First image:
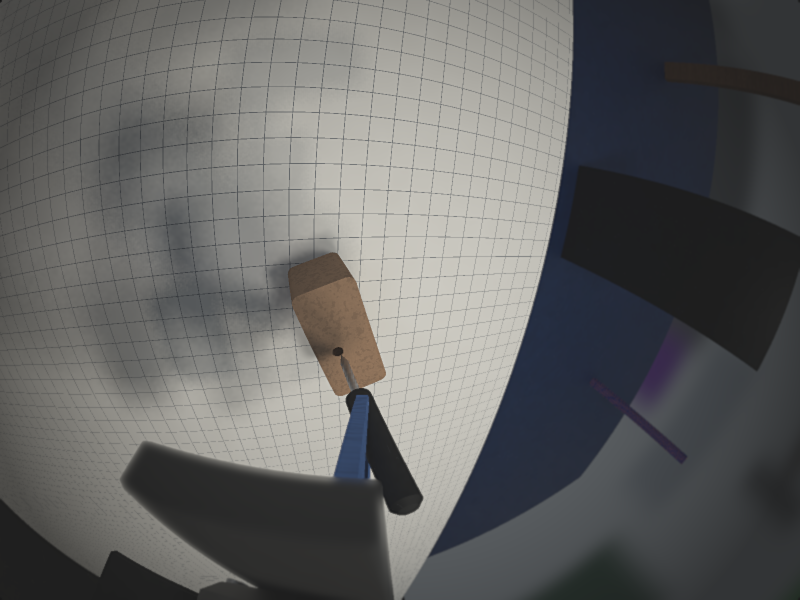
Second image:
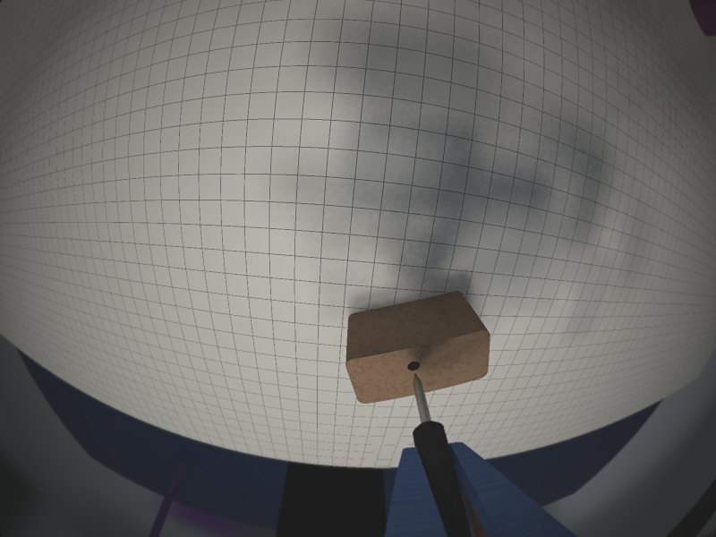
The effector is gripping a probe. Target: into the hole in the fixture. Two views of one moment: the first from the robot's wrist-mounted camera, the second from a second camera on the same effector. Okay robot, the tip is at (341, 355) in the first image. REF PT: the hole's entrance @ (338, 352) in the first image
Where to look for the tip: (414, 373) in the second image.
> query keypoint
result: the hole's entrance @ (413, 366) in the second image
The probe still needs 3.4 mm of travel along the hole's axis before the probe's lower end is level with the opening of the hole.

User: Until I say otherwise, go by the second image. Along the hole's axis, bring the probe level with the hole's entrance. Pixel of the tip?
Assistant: (413, 368)
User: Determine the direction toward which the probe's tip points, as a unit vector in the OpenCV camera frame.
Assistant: [0.00, -0.37, 0.93]
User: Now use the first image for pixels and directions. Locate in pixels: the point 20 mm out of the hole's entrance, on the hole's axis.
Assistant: (348, 378)
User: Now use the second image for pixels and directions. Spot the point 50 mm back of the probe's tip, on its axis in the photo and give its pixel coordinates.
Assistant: (439, 480)
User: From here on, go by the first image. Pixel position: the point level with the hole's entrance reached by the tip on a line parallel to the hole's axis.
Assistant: (340, 351)
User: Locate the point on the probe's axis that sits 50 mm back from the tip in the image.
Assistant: (374, 435)
